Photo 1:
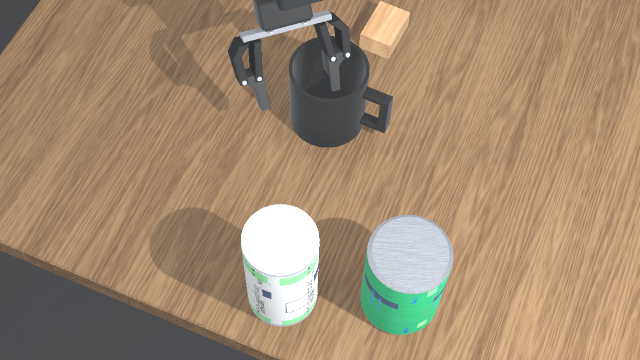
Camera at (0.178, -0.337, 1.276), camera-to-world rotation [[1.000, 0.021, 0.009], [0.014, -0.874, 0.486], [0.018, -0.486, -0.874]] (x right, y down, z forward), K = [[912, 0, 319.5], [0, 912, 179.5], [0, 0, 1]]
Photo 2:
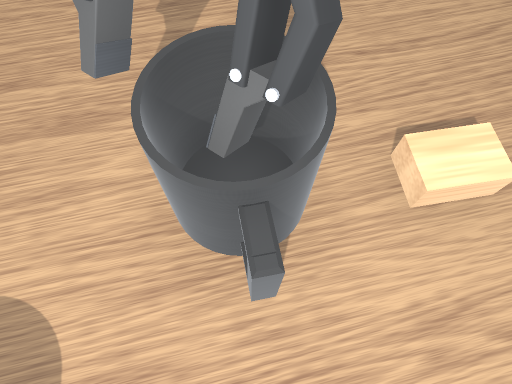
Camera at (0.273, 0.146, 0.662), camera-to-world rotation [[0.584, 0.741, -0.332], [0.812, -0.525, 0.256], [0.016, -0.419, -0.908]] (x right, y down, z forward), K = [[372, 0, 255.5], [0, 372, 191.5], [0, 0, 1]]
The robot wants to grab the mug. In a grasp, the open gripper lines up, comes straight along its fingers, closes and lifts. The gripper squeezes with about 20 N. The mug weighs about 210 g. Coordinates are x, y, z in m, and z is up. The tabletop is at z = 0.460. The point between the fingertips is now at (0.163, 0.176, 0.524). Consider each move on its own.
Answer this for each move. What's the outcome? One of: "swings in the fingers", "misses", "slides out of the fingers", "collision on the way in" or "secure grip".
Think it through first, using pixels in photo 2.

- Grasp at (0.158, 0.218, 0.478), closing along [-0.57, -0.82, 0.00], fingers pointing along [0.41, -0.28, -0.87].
Open fingertips: (184, 116) and (289, 115)
Their height above the table: 0.018 m
Way in: clear.
The fingers overlap it by 0.014 m from their tips.
They meet a corner or a slope.
That's too steep for friction to hold.
Answer: slides out of the fingers

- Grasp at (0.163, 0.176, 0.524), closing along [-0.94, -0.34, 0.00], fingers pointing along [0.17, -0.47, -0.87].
Open fingertips: (113, 74) and (219, 138)
Their height above the table: 0.064 m
Way in: clear.
The fingers overlap it by 0.030 m from their tips.
Width at the pads: 0.007 m
Once gripped, the pads press on it about 10° from head-on.
Weight: about 210 g
Center of mass: (239, 171)
The pads can hold that.
Answer: secure grip
